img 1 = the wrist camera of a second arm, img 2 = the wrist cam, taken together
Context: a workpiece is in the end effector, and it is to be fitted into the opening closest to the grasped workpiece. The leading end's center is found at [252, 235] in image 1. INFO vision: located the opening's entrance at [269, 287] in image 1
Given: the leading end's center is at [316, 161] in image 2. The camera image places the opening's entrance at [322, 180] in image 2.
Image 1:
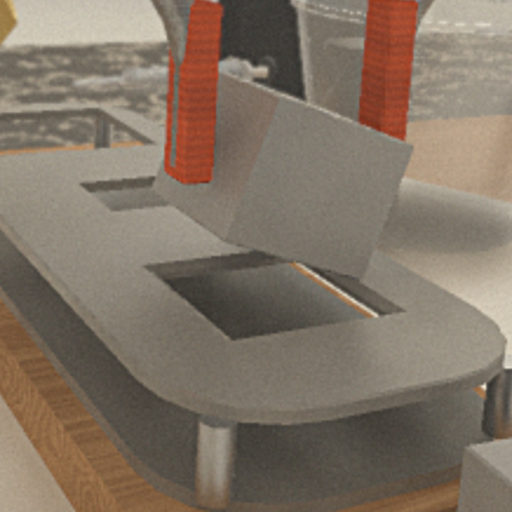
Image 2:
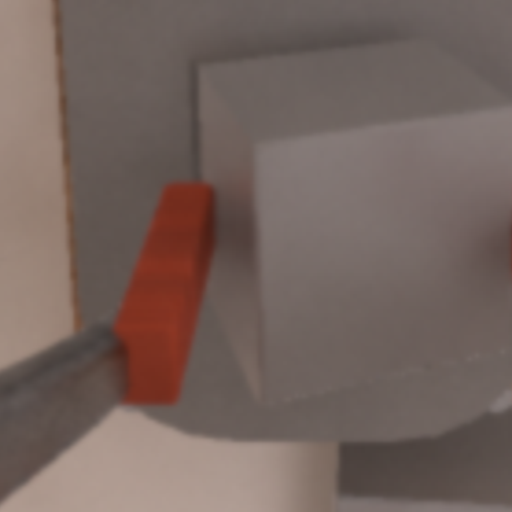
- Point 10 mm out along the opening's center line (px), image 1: [273, 228]
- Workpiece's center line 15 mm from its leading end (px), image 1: [286, 150]
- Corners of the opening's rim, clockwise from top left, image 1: [155, 267], [298, 249], [390, 308], [233, 334]
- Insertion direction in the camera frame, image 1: [-0.05, 0.97, 0.22]
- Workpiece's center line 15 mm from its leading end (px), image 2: [361, 217]
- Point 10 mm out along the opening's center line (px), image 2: [319, 219]
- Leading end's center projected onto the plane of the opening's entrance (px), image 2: [318, 136]
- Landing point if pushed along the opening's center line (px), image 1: [250, 275]
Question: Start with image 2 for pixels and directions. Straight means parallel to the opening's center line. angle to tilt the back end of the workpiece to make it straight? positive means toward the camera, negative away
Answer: -2°
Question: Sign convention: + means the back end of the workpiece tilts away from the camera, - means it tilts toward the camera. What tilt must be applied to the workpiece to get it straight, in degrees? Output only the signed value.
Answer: +2
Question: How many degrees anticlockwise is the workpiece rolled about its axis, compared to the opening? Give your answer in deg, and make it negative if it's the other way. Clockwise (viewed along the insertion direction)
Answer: 0
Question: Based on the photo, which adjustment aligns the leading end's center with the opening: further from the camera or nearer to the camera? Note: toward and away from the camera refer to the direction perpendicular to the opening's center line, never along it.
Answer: Further
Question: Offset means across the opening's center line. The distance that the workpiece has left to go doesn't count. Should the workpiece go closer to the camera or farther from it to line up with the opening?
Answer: Farther
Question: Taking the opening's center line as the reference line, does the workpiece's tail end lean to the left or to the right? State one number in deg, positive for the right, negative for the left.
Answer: 20
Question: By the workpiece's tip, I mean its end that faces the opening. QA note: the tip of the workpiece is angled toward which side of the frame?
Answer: Left
